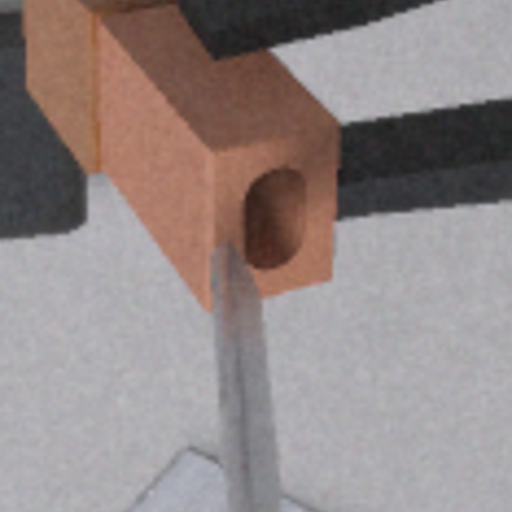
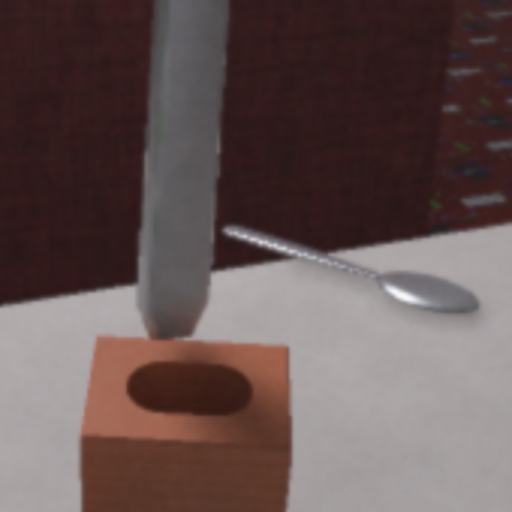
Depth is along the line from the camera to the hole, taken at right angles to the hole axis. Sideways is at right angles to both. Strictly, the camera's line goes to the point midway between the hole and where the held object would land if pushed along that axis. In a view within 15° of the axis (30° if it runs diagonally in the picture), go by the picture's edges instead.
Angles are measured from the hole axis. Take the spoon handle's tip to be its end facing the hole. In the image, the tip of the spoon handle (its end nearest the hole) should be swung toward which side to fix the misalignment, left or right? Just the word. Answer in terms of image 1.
left

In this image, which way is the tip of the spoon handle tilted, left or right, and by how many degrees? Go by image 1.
Right, 17 degrees

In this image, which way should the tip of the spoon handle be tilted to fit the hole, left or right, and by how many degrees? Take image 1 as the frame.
Left, 17 degrees

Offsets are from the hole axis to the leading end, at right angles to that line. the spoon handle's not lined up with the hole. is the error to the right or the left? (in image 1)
to the left

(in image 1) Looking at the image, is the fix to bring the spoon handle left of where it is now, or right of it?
The fix is to bring it right.

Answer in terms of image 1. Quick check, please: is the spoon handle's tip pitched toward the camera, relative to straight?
No

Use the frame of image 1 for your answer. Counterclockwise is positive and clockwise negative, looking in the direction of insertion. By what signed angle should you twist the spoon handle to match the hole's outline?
-29°
